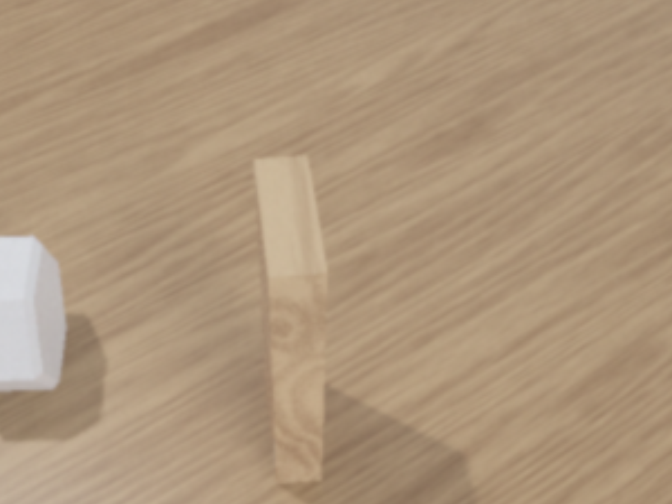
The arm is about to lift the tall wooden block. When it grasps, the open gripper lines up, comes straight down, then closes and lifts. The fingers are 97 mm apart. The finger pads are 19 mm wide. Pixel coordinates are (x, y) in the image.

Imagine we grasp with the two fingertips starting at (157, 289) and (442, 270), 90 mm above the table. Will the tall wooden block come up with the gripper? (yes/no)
yes
